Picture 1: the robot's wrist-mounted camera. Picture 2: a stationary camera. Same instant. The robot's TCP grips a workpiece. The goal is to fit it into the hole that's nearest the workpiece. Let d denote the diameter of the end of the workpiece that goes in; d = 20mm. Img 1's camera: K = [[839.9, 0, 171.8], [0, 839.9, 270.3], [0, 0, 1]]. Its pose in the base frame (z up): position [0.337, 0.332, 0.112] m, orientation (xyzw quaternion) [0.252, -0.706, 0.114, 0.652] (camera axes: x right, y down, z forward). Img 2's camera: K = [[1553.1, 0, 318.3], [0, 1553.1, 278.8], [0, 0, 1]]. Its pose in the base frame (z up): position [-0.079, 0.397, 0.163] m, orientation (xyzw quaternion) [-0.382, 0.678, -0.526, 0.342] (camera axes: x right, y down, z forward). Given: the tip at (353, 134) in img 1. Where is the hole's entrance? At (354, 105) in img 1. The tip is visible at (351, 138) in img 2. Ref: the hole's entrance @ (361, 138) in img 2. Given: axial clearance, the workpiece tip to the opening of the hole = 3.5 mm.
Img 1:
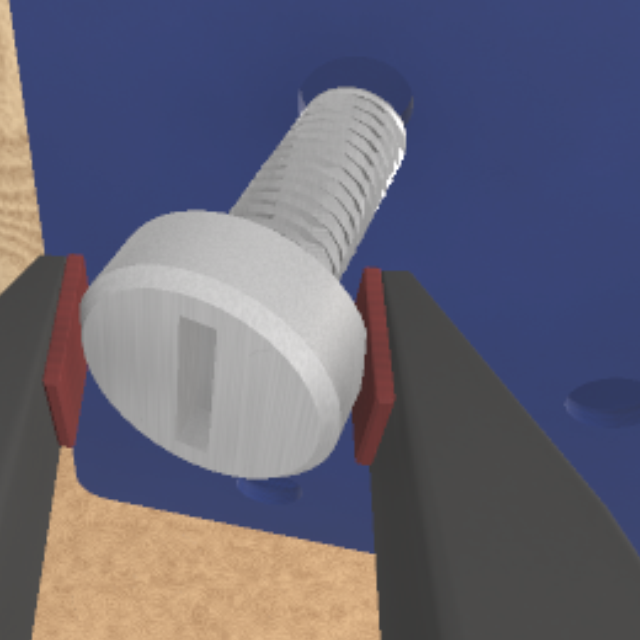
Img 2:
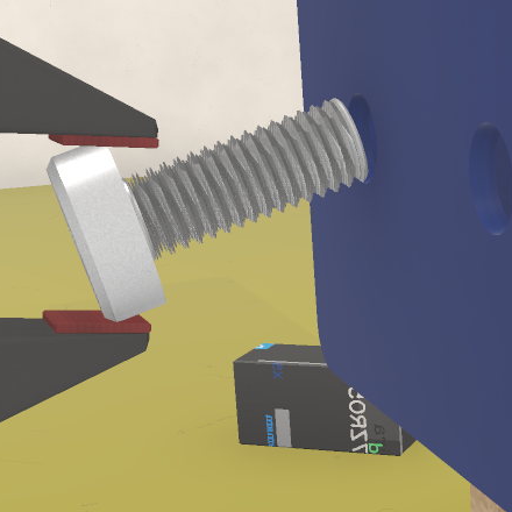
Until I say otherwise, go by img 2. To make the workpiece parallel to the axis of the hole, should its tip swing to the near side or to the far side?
Far side
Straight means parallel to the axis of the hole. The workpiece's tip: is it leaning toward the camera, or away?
toward
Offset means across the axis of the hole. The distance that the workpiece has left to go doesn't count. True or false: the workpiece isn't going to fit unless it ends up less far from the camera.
False
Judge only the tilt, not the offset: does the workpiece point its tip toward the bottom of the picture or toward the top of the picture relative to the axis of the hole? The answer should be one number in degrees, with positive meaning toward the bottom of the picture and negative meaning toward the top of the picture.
-15
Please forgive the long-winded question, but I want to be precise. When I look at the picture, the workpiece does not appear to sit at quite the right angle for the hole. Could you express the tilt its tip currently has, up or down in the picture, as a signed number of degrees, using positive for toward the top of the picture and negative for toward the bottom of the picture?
+15°
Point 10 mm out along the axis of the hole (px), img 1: (350, 140)
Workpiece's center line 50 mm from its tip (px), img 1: (239, 317)
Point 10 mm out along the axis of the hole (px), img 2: (318, 142)
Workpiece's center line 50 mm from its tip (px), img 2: (138, 219)
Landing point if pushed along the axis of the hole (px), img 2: (366, 136)
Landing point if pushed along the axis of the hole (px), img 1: (354, 122)
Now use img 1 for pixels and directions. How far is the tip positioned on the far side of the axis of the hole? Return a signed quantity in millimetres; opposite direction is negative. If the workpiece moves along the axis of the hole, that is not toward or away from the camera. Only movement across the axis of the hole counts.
4
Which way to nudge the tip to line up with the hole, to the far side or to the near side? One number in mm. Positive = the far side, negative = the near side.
-4
